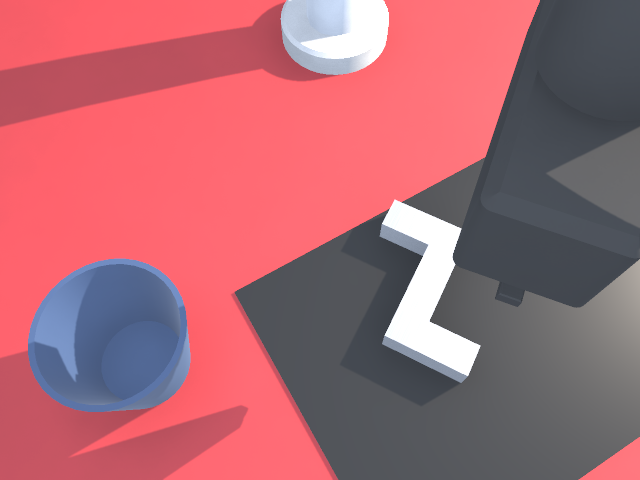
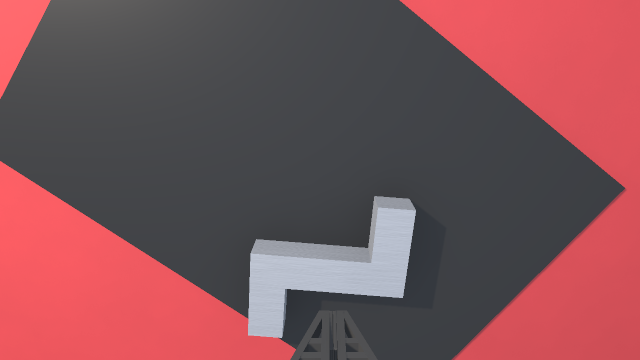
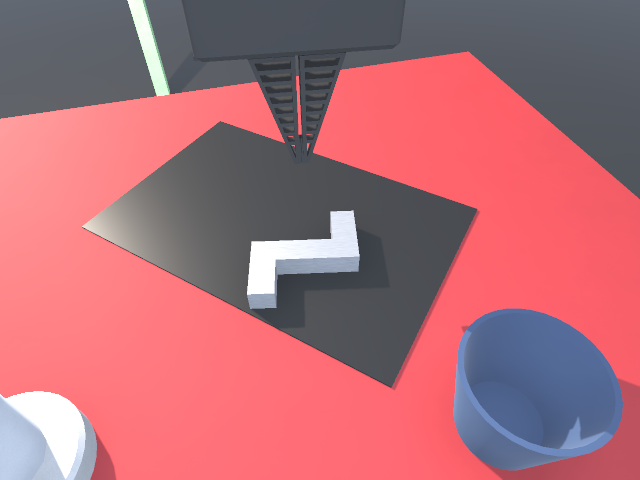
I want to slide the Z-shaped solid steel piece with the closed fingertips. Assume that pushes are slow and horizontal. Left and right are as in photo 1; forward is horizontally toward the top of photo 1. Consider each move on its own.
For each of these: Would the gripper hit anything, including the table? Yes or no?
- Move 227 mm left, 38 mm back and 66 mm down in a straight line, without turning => Yes
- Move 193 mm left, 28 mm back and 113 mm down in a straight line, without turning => Yes
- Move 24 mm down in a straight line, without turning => No
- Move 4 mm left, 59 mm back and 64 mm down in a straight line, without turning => No
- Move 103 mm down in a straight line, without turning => Yes
